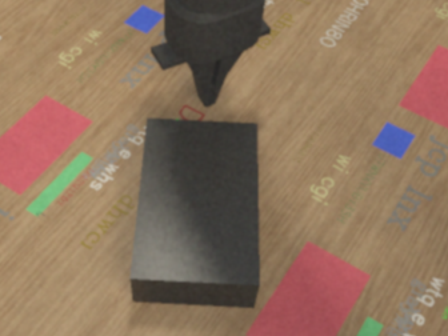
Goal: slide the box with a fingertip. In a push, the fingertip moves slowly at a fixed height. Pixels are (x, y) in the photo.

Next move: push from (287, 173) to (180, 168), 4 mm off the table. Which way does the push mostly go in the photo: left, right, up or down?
left

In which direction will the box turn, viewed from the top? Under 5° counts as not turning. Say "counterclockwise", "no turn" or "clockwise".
counterclockwise
